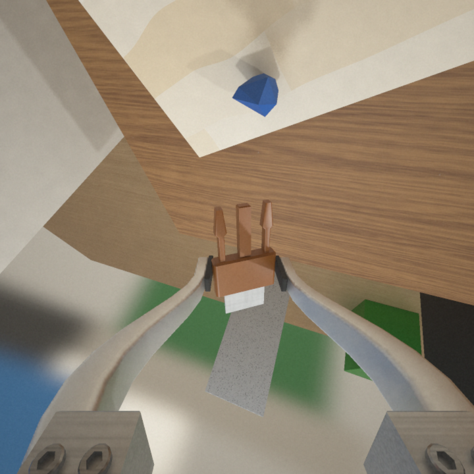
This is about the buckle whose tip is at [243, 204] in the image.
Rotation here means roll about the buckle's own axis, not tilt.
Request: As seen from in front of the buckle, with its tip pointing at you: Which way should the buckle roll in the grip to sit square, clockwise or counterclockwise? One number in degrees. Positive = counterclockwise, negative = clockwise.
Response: -17

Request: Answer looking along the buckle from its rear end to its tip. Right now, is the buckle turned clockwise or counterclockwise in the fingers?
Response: clockwise

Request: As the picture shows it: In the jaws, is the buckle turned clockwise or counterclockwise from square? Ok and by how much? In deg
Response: counterclockwise, 17°
